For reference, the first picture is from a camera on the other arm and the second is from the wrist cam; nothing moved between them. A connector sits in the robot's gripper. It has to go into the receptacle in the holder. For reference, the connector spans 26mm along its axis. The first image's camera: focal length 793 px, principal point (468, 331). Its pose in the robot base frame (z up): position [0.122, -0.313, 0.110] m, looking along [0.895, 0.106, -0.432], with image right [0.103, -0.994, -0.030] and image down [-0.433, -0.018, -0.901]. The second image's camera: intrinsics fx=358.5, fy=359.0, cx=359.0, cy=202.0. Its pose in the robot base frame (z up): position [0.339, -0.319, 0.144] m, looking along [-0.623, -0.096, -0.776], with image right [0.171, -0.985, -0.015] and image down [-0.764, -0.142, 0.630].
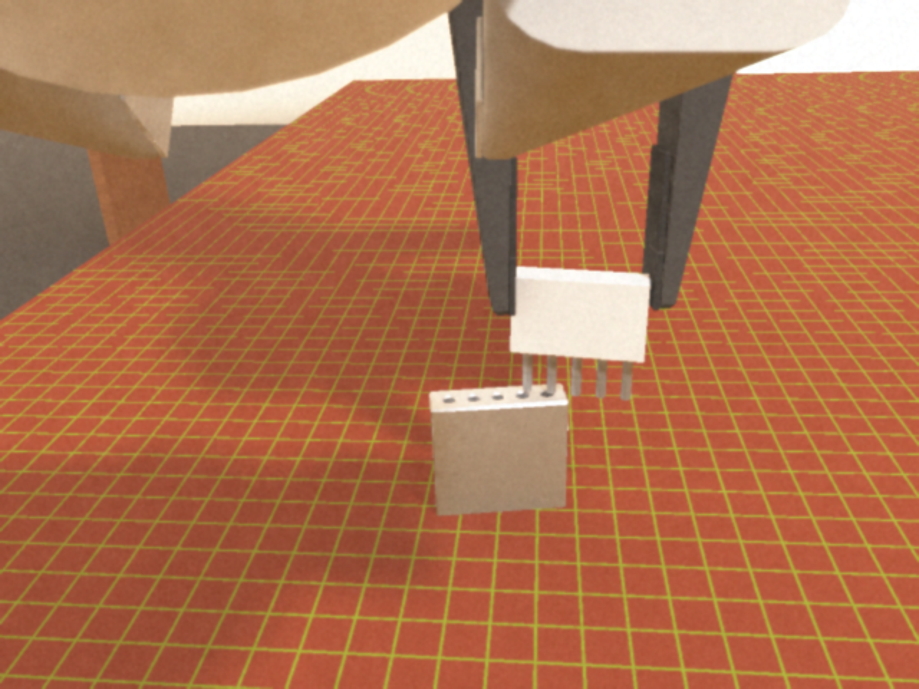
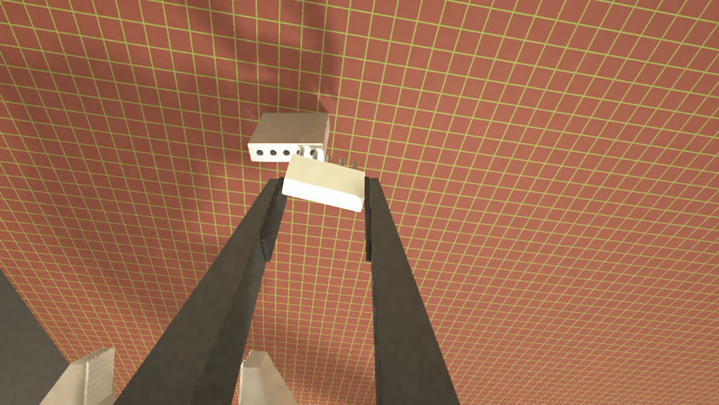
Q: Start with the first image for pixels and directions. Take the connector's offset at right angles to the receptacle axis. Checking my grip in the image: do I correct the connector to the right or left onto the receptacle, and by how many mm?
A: Left, 16.1 mm
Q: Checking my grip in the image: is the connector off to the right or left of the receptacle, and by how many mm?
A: Right, 16.1 mm
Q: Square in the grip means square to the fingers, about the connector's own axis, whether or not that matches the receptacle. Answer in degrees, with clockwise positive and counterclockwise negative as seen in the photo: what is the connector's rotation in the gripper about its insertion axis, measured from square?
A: +17.0°
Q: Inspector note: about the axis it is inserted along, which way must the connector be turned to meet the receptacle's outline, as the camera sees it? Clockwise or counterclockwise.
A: counterclockwise
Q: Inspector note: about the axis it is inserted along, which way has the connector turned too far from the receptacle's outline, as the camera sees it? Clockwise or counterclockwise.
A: clockwise
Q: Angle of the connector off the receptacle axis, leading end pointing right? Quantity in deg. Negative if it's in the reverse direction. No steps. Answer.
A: -0.6
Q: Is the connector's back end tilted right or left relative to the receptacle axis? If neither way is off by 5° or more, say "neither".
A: neither
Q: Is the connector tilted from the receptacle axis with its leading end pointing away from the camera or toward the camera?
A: toward
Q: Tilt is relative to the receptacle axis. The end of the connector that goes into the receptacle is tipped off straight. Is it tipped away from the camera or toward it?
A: toward
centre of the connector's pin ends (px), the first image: (575, 393)
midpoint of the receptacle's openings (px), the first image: (497, 396)
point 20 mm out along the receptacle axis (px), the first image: (496, 308)
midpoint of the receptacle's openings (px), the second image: (286, 153)
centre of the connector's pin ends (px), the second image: (328, 156)
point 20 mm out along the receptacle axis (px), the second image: (276, 184)
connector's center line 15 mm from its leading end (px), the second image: (326, 177)
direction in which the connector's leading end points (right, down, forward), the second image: [0.00, -0.59, 0.81]
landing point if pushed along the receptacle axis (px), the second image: (329, 156)
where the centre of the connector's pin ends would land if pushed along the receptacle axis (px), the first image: (575, 394)
